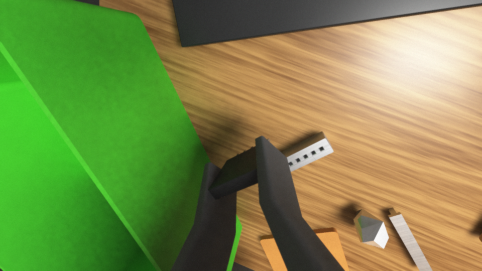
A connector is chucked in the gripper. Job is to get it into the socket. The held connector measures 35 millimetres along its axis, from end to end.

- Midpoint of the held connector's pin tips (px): [253, 147]
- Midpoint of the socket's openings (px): [305, 156]
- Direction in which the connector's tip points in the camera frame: [0.27, -0.41, 0.87]
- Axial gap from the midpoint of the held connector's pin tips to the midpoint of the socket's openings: 11 mm
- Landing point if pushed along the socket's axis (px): [255, 139]
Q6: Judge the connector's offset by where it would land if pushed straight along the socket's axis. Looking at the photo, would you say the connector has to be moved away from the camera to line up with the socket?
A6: Yes
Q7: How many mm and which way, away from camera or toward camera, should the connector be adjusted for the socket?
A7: 9 mm away from the camera.
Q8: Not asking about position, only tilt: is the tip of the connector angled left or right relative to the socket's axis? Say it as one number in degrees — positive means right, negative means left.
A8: 4
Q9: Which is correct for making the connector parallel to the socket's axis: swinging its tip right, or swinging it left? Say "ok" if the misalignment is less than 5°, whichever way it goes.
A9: ok
